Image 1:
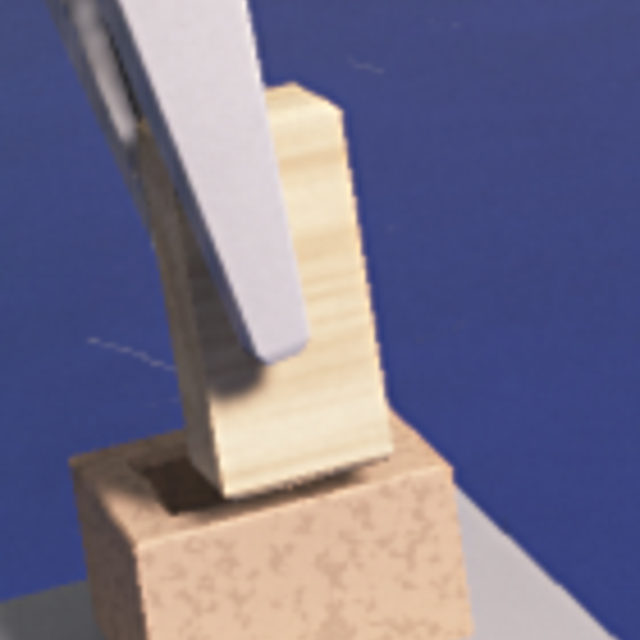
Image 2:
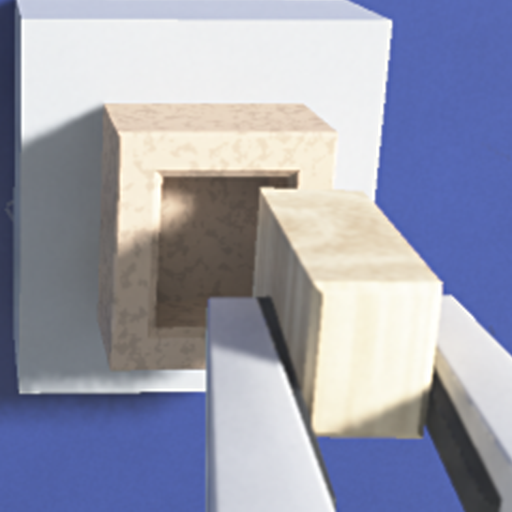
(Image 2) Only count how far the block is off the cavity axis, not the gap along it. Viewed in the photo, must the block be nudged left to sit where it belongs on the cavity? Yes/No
Yes
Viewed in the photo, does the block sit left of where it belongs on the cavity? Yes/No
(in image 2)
No
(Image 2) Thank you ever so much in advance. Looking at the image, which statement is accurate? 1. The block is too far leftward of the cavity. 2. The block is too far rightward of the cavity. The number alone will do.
2
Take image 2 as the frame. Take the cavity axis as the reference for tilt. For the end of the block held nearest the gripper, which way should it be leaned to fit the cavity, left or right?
right
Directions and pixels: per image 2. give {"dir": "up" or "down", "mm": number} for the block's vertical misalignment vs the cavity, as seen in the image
{"dir": "up", "mm": 1}
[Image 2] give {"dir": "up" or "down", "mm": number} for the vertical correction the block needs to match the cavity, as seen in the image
{"dir": "down", "mm": 1}
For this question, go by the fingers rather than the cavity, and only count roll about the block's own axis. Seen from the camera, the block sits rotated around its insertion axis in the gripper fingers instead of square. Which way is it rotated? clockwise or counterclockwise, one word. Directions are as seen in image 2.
clockwise
